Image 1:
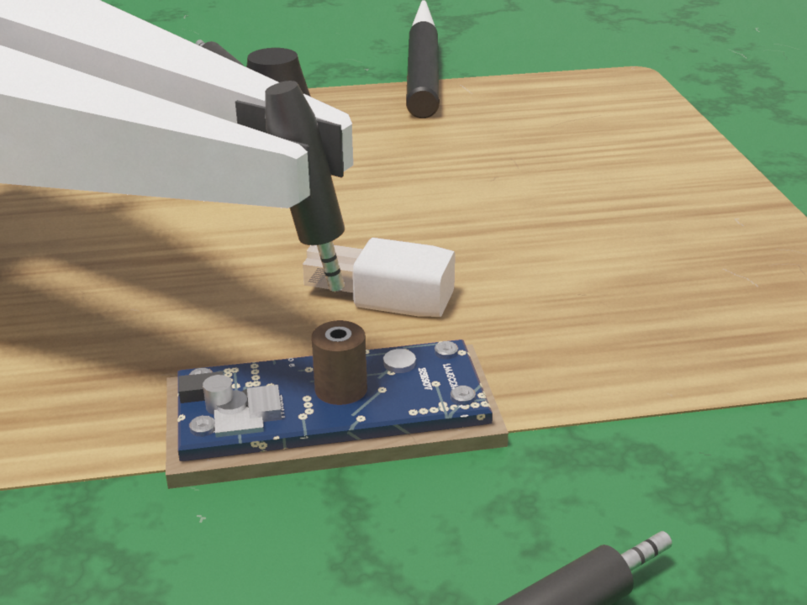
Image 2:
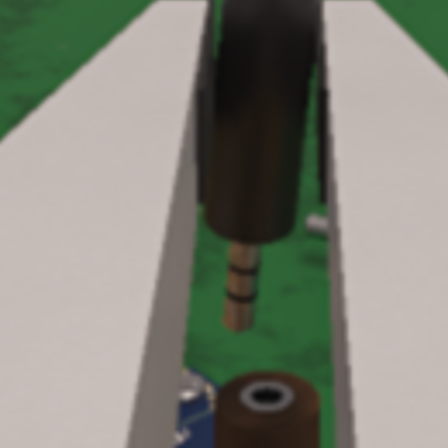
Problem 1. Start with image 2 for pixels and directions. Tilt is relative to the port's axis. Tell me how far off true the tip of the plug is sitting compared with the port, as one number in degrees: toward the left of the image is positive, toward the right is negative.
5°
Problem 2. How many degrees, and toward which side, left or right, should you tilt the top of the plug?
5 degrees, left
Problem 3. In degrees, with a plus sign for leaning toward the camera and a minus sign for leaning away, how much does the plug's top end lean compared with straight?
+10°
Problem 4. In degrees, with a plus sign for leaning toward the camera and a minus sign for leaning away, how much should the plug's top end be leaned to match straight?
-10°
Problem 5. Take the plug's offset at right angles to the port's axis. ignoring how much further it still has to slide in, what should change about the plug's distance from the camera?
make it farther
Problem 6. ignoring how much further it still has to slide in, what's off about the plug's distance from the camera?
it's too close
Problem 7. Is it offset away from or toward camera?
Toward
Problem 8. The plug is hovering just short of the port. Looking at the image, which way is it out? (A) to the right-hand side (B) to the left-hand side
B
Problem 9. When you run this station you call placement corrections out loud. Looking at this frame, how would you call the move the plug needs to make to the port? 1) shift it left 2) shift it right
2
